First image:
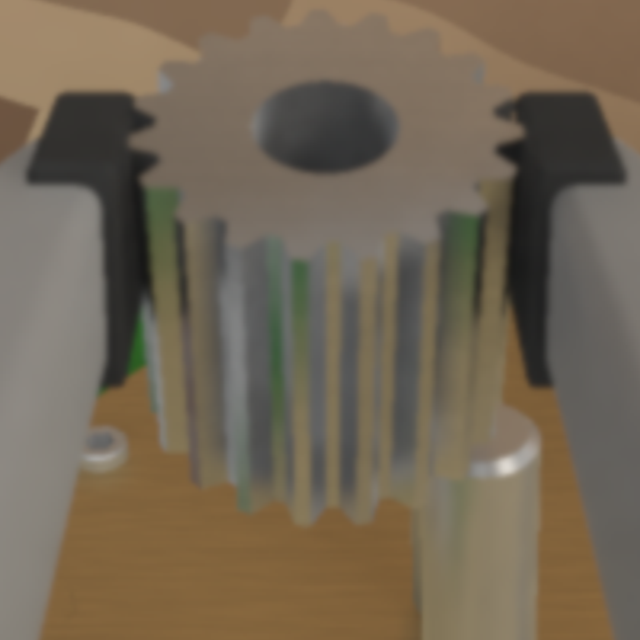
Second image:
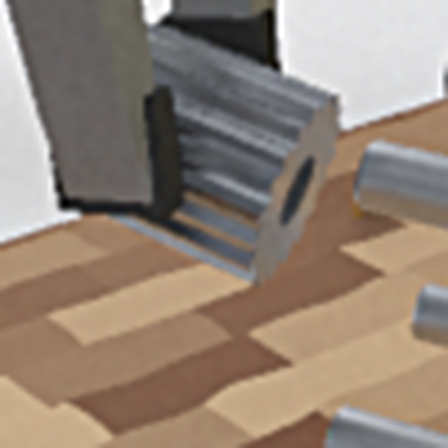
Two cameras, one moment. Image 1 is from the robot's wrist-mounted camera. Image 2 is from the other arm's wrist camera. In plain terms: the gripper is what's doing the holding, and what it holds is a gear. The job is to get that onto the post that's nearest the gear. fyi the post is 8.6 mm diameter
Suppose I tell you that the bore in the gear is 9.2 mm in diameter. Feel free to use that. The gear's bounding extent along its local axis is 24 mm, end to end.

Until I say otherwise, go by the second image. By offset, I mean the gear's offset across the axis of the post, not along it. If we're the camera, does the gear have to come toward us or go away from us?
away from us
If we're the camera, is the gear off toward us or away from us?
toward us
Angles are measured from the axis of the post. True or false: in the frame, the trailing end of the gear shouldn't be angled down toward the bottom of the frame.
False
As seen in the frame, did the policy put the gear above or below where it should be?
Below
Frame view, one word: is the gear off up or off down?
down
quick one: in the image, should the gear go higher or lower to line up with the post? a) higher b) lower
a
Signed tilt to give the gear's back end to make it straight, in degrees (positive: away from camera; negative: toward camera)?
+2°
